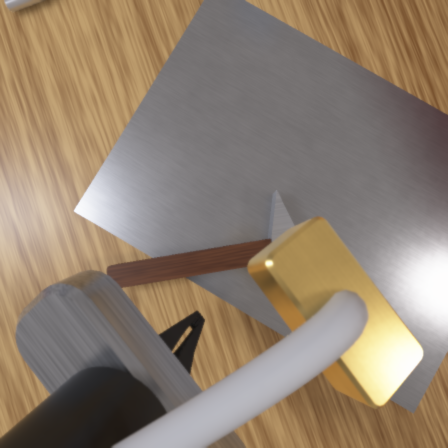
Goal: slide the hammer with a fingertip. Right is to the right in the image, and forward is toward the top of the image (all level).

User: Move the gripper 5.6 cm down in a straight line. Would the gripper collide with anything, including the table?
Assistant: Yes.
